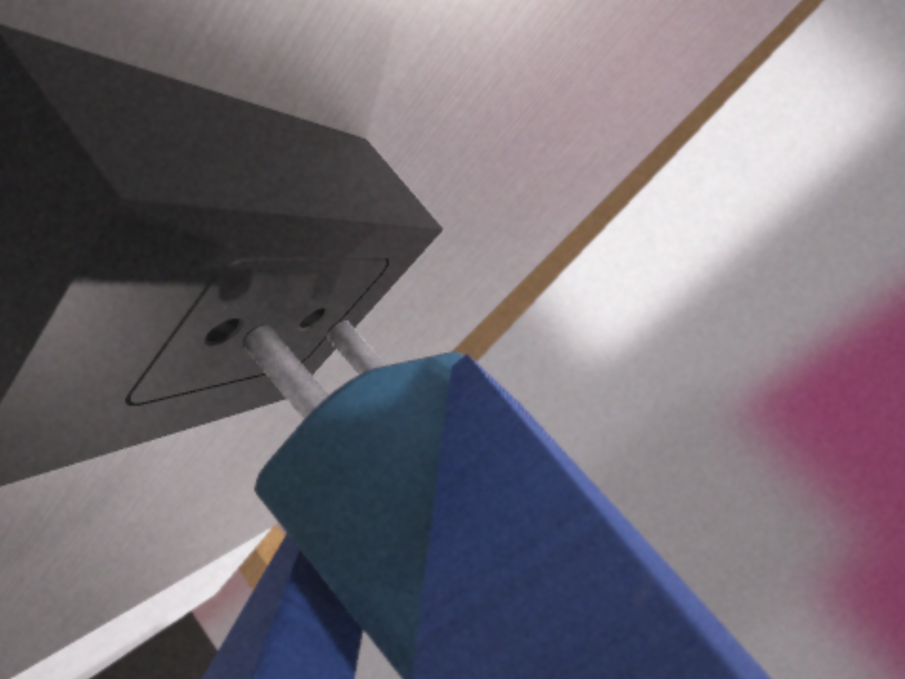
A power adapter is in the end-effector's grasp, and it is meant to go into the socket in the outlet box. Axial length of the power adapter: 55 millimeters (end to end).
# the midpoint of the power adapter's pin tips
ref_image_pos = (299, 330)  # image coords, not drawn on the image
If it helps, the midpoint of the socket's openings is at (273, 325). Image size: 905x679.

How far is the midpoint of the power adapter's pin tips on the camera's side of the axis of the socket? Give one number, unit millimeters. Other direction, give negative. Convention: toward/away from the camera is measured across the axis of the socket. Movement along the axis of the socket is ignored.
+3
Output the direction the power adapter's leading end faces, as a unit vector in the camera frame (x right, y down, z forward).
[-0.67, -0.72, 0.19]
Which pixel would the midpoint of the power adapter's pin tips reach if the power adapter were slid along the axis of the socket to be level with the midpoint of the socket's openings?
(282, 308)
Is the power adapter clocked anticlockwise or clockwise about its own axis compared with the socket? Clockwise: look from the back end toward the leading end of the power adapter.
Clockwise
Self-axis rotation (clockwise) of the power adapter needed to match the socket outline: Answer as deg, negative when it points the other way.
-5
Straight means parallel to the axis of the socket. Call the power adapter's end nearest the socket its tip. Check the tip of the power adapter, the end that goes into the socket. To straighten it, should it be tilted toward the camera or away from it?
Toward the camera
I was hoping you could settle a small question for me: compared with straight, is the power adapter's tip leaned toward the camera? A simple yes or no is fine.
No
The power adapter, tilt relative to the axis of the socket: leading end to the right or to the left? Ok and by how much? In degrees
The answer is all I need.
3 degrees left
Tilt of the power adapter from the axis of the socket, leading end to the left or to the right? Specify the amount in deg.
3 degrees left
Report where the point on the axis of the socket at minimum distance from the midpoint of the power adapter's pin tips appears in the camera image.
(289, 346)
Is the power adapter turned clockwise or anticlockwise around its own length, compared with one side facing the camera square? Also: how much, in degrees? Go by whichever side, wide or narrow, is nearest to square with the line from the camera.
30 degrees anticlockwise
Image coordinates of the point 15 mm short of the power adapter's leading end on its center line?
(363, 404)
